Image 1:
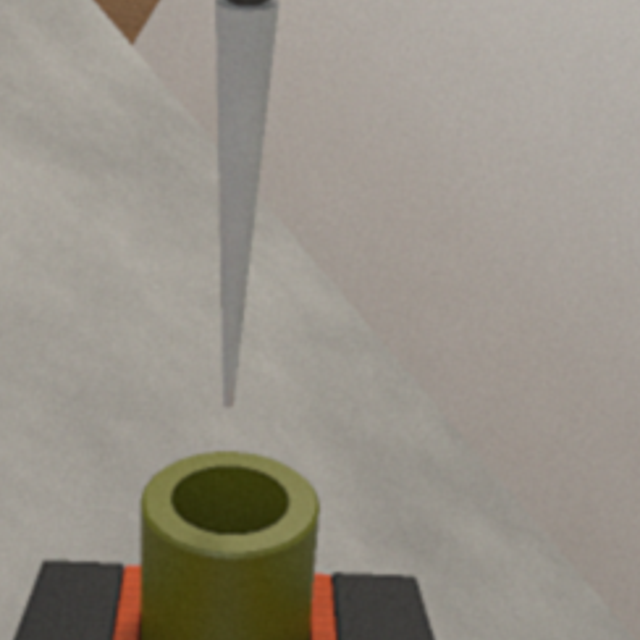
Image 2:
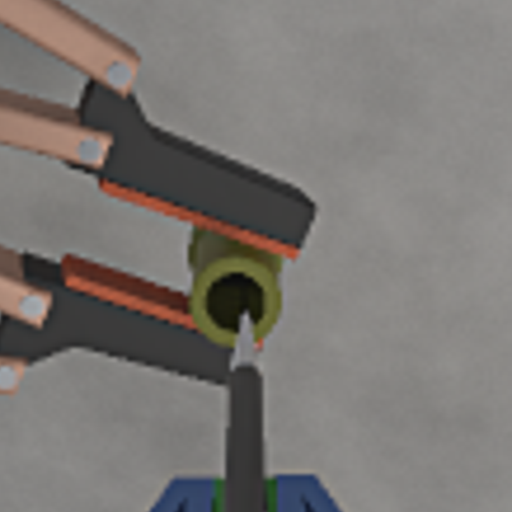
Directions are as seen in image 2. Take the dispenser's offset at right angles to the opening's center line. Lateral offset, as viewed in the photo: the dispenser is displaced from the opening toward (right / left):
Right
